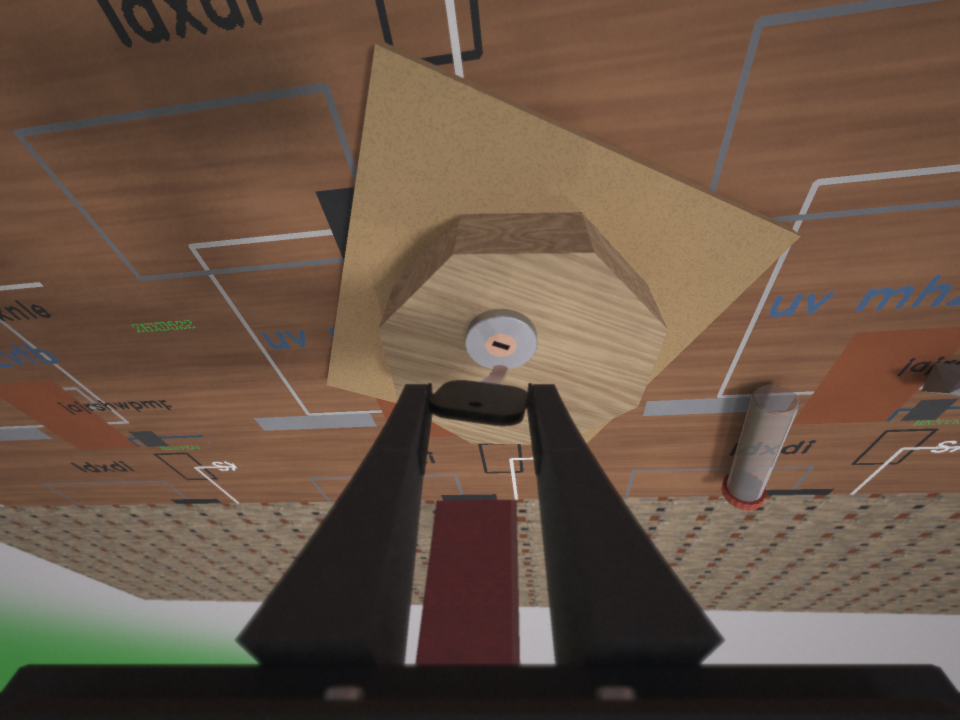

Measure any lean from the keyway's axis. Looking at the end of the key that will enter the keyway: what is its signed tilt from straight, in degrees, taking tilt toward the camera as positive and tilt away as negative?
-32°
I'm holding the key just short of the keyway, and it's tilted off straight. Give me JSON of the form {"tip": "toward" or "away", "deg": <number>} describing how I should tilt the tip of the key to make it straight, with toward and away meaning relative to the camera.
{"tip": "toward", "deg": 32}
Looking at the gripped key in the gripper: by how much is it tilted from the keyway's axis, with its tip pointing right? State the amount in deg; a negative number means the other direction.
8
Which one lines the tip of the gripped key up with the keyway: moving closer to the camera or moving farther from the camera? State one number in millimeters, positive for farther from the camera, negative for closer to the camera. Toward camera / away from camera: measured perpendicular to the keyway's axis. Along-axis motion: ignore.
-0.7
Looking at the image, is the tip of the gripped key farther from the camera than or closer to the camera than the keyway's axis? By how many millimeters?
0.7 mm farther
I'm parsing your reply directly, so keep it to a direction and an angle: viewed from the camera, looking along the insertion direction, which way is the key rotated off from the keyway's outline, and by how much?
counterclockwise 21°
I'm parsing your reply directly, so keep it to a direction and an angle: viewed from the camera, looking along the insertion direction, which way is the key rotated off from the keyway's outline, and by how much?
counterclockwise 21°
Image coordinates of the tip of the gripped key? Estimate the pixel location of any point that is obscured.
(500, 367)
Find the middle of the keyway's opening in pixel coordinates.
(501, 345)
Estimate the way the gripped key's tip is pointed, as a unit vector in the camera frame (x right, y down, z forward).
[0.20, -0.22, 0.95]
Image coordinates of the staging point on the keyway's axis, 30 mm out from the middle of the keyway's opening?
(500, 403)
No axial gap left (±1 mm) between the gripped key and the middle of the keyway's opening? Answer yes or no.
No
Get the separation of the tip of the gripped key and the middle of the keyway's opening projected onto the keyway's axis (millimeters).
11.8
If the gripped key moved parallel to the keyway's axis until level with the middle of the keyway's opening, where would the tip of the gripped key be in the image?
(501, 346)
